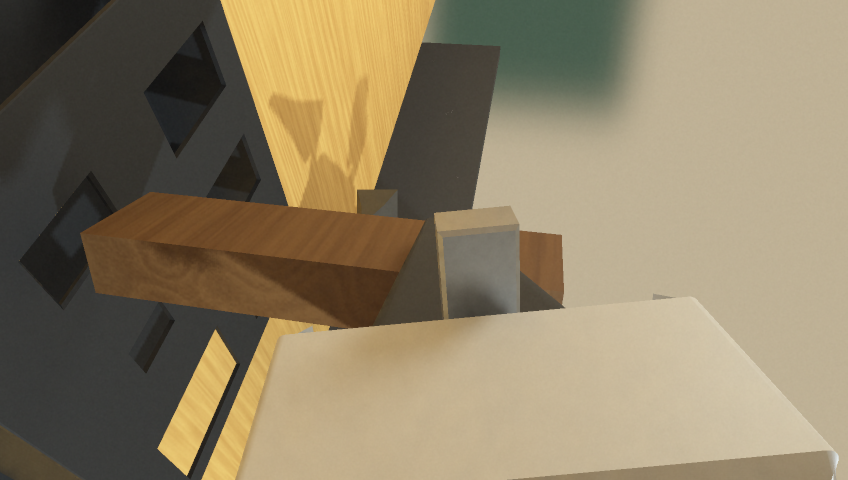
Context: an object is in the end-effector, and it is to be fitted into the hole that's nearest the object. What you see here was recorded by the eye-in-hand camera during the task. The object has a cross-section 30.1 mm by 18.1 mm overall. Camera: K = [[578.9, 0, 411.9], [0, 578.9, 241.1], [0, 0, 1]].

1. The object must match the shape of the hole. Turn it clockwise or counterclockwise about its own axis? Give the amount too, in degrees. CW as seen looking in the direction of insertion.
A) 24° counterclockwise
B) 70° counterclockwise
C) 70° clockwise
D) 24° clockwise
A
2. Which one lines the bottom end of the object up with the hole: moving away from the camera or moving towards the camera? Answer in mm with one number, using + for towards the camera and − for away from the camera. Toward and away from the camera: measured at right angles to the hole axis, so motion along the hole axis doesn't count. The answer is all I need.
3
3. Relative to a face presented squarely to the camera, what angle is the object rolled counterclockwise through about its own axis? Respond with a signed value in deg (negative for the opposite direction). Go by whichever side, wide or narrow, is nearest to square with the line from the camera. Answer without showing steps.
30
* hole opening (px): (77, 239)
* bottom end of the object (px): (124, 239)
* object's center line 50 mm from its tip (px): (286, 259)
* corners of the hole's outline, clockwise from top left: (90, 175), (122, 222), (64, 305), (22, 261)
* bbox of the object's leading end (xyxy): [80, 191, 160, 292]
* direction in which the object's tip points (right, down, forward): [-0.98, -0.11, 0.18]
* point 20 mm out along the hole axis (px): (139, 247)
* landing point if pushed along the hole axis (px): (85, 234)
